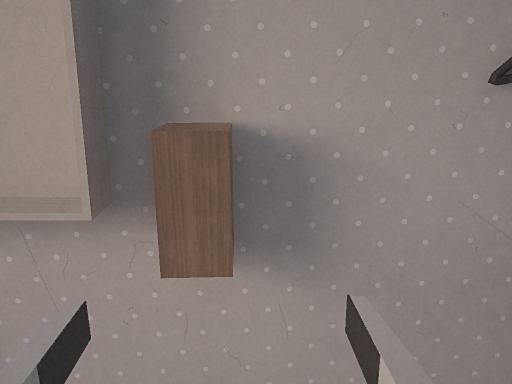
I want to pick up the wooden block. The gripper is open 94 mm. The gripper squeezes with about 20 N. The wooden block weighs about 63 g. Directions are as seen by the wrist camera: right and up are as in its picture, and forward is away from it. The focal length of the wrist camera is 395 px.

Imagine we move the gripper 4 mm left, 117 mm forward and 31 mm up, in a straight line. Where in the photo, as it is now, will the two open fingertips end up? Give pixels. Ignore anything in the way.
[157, 215] and [299, 212]

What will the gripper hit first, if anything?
The table

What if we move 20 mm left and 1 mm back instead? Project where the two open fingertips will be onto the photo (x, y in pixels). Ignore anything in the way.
[32, 320] and [291, 313]

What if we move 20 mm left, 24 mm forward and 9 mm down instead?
[65, 321] and [286, 315]

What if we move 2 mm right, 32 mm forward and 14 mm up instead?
[124, 264] and [335, 260]

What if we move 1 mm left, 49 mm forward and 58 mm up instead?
[128, 167] and [320, 164]

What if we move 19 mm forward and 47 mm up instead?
[108, 190] and [335, 186]

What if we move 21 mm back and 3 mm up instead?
[60, 333] and [360, 324]

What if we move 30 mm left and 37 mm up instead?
[5, 216] and [264, 211]
